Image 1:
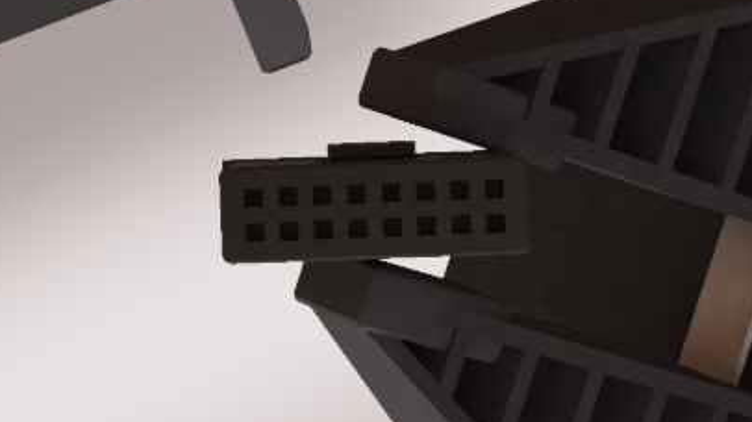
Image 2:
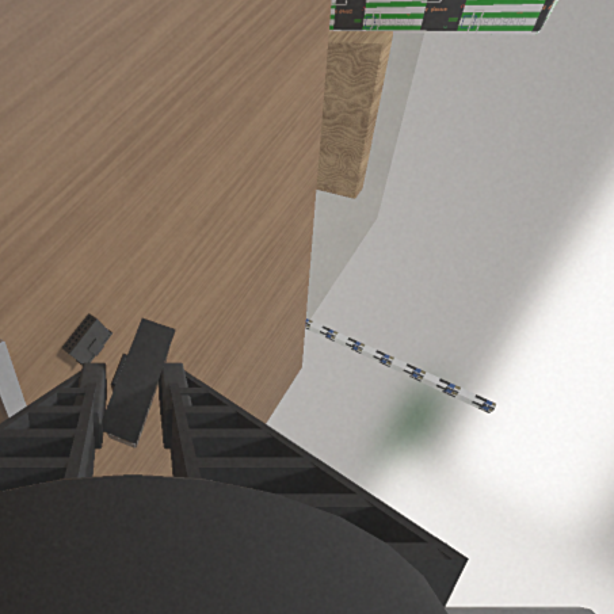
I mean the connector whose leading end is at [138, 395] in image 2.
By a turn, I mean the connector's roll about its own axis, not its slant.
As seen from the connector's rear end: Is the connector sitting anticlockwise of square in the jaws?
No
